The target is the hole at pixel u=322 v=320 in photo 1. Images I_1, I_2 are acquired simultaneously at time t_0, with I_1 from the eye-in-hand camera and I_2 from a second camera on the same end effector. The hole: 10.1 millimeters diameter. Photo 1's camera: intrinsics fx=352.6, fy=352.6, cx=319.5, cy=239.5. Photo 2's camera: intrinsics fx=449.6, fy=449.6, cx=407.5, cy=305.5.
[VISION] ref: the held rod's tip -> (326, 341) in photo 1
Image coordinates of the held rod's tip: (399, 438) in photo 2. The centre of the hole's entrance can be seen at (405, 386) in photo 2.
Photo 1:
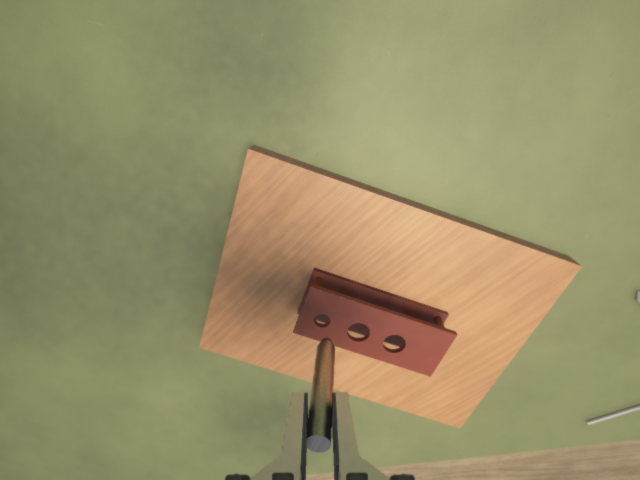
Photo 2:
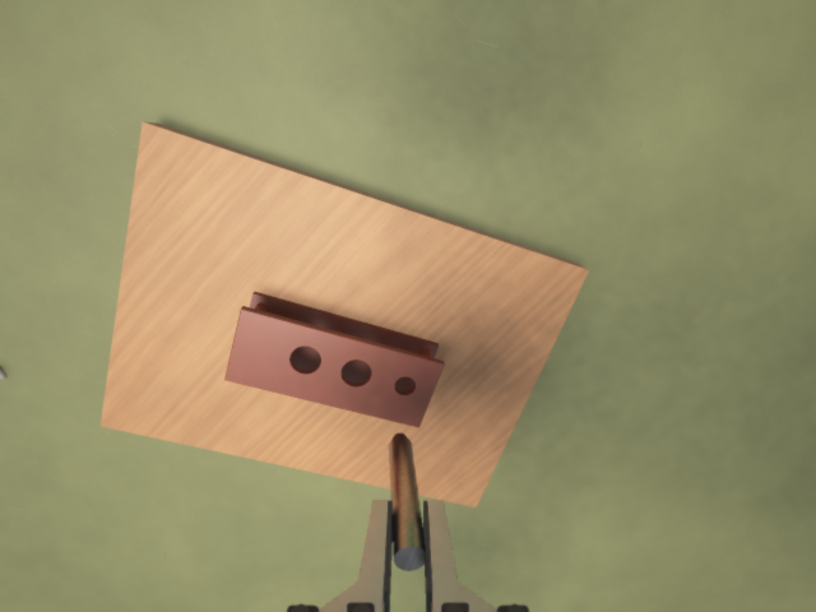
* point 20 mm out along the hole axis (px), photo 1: (319, 342)
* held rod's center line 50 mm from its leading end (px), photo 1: (319, 426)
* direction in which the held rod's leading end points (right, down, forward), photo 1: [0.07, -0.41, 0.91]
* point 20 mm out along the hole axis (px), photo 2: (408, 409)
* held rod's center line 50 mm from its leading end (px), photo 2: (408, 537)
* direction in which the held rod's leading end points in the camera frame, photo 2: [-0.07, -0.34, 0.94]
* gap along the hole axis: 28 mm
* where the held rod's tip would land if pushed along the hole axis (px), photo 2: (396, 401)
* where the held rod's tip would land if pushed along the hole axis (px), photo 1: (329, 310)

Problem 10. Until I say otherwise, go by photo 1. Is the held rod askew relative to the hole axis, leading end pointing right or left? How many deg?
0.0°

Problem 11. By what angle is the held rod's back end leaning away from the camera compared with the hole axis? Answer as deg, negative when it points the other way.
0.0

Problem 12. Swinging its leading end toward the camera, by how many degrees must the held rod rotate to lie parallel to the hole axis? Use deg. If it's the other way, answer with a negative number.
0.0

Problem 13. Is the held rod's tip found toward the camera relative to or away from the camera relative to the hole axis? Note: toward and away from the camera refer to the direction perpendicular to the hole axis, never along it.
toward

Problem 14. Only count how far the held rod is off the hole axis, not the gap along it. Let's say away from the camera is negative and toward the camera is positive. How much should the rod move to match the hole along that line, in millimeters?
-8 mm

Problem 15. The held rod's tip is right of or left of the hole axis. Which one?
right

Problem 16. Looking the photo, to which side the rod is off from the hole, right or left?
Right

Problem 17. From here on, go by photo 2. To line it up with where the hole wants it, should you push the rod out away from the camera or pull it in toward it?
Pull in
